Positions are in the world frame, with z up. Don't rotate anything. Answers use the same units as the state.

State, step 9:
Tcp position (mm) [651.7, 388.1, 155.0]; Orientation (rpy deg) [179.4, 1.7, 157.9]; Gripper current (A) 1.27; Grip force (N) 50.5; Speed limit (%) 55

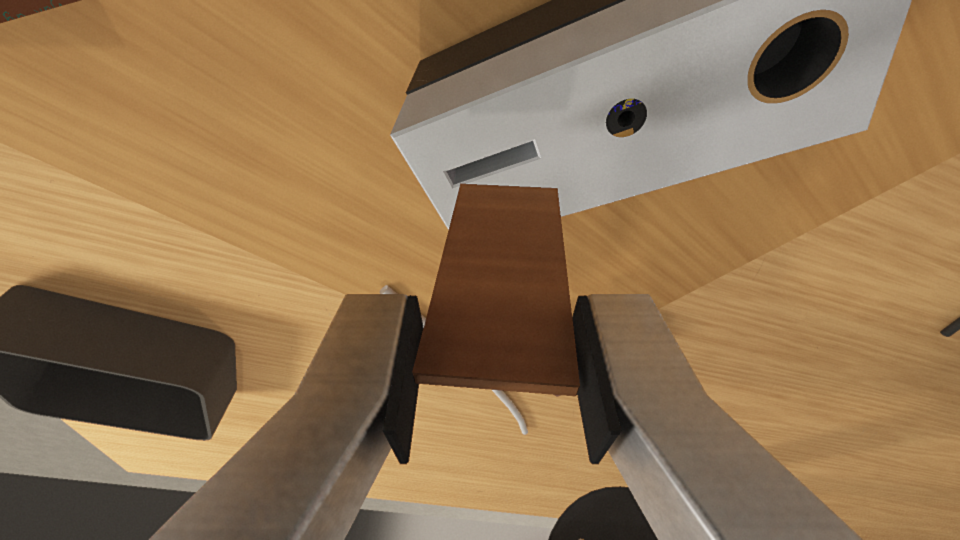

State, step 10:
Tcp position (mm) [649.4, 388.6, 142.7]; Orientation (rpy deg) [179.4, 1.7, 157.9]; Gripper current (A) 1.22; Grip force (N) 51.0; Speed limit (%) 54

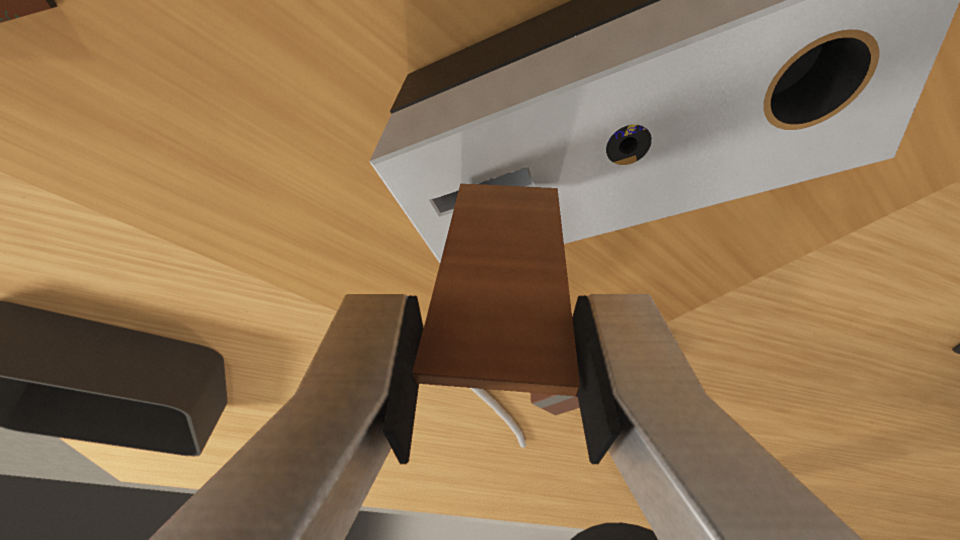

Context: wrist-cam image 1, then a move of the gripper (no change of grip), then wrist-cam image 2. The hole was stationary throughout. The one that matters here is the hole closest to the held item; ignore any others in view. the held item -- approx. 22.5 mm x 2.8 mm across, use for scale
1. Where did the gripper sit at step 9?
[651.7, 388.1, 155.0]
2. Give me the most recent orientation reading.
[179.4, 1.7, 157.9]
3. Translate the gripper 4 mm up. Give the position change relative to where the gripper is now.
[0.0, 0.0, 4.0]
